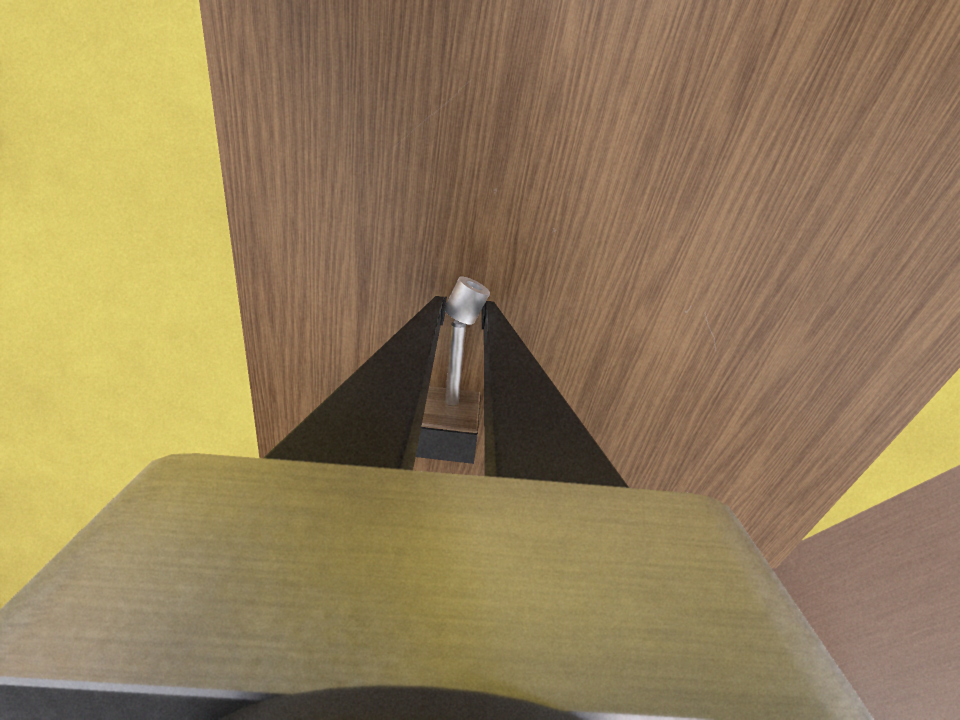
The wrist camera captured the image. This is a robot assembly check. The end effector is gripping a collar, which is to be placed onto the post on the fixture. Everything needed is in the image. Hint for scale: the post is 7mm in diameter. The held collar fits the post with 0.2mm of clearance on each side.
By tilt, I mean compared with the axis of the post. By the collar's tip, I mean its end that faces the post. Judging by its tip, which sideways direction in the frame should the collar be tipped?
Right
